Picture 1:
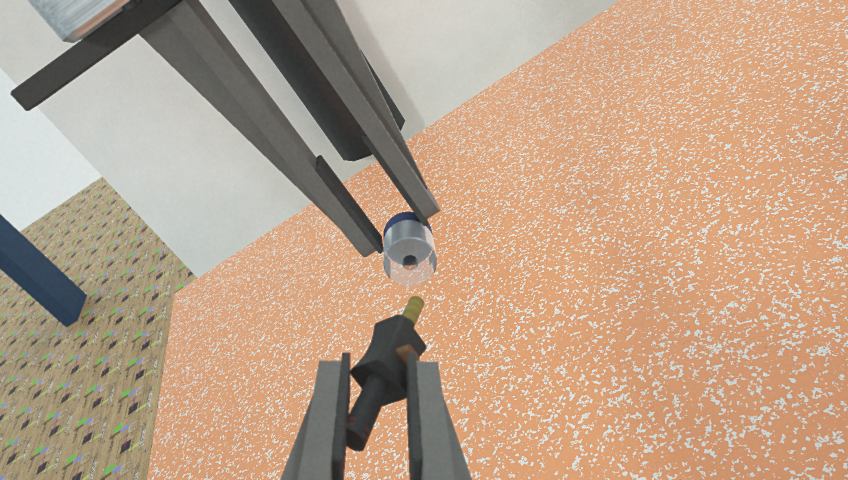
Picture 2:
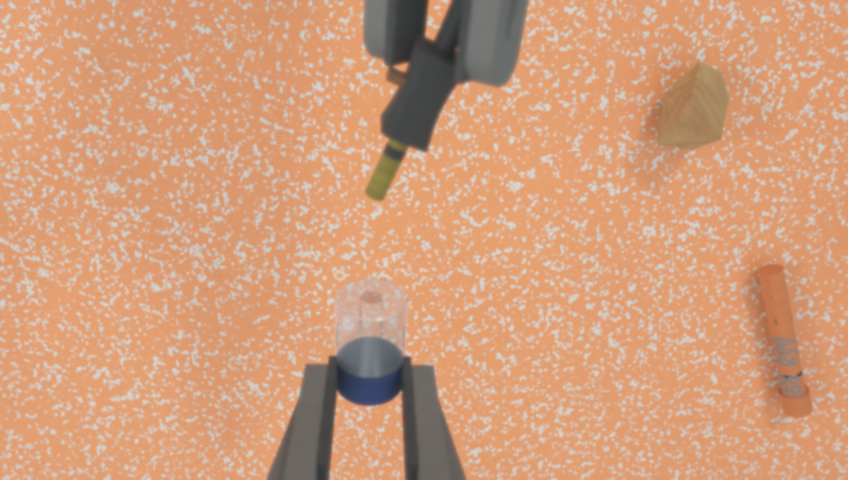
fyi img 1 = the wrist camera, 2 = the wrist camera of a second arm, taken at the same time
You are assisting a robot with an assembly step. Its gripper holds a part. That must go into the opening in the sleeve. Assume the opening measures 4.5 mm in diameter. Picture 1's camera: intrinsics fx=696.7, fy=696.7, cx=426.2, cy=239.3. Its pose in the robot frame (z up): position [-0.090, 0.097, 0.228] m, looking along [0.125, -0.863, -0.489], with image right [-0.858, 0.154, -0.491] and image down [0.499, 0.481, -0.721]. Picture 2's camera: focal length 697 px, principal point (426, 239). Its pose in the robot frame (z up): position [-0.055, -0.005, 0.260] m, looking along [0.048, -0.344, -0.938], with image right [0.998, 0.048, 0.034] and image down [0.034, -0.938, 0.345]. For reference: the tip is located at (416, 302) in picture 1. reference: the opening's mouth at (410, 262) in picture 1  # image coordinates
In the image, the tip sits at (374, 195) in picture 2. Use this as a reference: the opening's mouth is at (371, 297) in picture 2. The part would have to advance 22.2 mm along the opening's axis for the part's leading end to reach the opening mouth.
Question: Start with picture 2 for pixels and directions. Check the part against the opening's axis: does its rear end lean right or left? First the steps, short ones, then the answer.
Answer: Tip at (374, 195)
30 mm back along its center line: (443, 49)
If it were straight, that would be at (378, 33)
The difference has a component of 65.7 px right
At about 6.02 px/mm, that's 65.7 / 6.02 = 10.9 mm
Its rear end leans asin(10.9 / 30) = 21° that way, so its tip points left
So: Right

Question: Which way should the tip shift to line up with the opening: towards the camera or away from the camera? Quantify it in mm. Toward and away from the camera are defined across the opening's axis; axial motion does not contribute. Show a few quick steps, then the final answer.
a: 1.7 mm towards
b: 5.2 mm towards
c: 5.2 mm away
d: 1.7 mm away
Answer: Picture 2: tip at (374, 195), opening at (371, 297)
Picture 1: tip at (416, 302), opening at (410, 262)
Let g be the gap along the axis, d the offset away from picture 2's camera, and s the offset to the right in picture 2
s ≈ 0.0 mm
In picture 2 it looks 19.0 mm out along the axis: 0.81 g + 0.58 d = 19.0
In picture 1 it looks 9.6 mm out along the axis: 0.37 g + 0.82 d + 0.44 s = 9.6
Solving: g = 22.3 mm, d = 1.7 mm
So: a

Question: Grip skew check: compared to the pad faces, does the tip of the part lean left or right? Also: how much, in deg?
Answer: 18 deg left
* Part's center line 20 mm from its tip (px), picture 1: (392, 354)
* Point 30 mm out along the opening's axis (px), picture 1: (414, 311)
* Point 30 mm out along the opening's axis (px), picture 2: (374, 160)
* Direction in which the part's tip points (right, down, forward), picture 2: [-0.42, 0.79, 0.45]
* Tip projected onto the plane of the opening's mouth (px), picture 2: (371, 292)
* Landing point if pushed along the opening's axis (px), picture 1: (413, 267)
